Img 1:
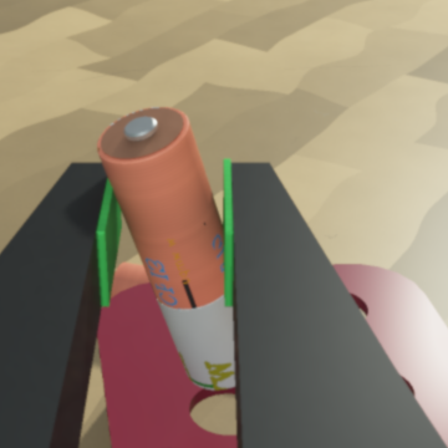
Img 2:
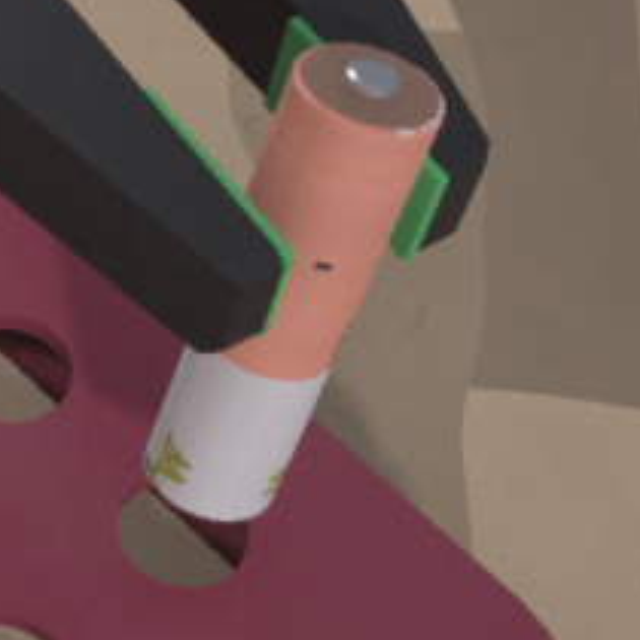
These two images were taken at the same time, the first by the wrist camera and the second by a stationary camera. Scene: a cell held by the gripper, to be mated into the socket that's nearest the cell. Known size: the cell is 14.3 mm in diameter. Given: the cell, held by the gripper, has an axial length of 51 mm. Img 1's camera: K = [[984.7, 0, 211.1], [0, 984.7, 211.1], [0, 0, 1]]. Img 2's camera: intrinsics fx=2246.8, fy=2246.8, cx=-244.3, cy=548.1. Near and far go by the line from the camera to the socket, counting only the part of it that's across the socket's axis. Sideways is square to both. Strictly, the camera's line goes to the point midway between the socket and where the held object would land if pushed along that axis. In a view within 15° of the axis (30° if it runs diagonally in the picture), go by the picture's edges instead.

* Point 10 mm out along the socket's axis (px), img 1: [229, 364]
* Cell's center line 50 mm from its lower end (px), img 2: [370, 85]
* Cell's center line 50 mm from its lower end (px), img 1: [141, 132]
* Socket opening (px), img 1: [229, 407]
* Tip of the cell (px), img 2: [208, 475]
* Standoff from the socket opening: 11 mm
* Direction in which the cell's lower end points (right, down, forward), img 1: [0.25, 0.76, 0.59]
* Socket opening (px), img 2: [183, 529]
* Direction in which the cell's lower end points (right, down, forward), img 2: [-0.15, 0.69, 0.71]
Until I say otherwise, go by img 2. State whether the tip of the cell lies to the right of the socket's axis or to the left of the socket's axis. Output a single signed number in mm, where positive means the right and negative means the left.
+1
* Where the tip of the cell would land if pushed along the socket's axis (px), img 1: [224, 408]
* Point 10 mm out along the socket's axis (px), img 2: [200, 483]
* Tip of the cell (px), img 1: [224, 360]
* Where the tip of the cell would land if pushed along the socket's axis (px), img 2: [189, 525]
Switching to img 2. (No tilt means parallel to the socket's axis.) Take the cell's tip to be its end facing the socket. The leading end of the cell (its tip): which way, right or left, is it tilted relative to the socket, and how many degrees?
Left, 2°
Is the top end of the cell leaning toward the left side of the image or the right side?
Right side
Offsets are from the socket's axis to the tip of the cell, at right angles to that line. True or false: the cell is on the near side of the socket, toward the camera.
False
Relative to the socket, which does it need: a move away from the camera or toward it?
toward
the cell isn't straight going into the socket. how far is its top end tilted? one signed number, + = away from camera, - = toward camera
+17°
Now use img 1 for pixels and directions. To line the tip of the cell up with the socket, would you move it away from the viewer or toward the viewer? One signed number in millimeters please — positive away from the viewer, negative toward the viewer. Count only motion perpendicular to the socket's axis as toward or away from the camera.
0
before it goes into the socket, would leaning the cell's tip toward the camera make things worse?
no
